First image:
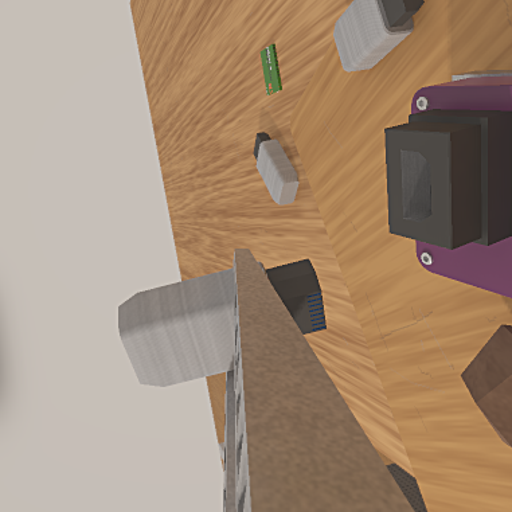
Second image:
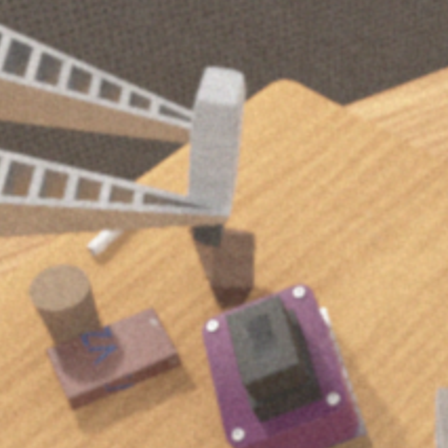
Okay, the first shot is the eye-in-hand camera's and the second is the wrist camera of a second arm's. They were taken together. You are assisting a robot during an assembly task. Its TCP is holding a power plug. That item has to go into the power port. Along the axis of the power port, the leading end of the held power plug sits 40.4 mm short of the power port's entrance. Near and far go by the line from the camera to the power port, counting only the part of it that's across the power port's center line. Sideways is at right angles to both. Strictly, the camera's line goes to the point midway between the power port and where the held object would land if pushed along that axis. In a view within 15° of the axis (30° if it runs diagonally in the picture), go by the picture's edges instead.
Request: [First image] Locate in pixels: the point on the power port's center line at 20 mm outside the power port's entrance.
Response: (367, 202)
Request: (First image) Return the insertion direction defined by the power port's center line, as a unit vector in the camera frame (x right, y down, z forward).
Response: [0.88, -0.22, 0.42]
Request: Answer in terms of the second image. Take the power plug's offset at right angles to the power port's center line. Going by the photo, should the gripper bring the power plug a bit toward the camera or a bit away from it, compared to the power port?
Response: A bit toward the camera, 21.8 mm.
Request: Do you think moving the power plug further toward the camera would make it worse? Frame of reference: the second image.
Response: No
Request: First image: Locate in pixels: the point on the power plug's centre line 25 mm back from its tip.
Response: (230, 320)
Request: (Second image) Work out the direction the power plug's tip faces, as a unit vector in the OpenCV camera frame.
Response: [-0.16, 0.71, 0.69]
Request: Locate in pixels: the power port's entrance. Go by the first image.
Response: (416, 187)
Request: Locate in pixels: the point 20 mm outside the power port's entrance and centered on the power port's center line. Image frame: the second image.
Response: (243, 308)
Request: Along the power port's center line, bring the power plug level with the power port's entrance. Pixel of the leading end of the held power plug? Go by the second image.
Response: (247, 295)
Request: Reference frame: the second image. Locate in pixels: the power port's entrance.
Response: (261, 338)
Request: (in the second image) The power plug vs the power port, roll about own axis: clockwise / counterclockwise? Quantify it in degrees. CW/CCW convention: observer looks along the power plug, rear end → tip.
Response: Clockwise, 17°
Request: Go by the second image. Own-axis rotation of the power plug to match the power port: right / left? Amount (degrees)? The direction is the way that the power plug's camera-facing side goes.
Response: Right, 17°
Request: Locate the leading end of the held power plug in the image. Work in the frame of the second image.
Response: (209, 228)
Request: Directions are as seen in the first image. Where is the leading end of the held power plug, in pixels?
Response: (318, 297)
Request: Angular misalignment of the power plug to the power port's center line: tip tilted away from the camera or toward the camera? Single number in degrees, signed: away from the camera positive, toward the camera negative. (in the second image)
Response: -2
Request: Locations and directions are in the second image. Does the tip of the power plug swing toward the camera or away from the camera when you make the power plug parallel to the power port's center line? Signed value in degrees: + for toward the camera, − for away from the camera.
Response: -2
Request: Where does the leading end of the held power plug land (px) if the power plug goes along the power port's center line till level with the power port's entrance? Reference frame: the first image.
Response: (420, 257)
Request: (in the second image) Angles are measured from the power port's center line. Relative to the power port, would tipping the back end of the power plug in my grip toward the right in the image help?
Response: No
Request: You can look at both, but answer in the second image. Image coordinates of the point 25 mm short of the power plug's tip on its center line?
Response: (214, 166)
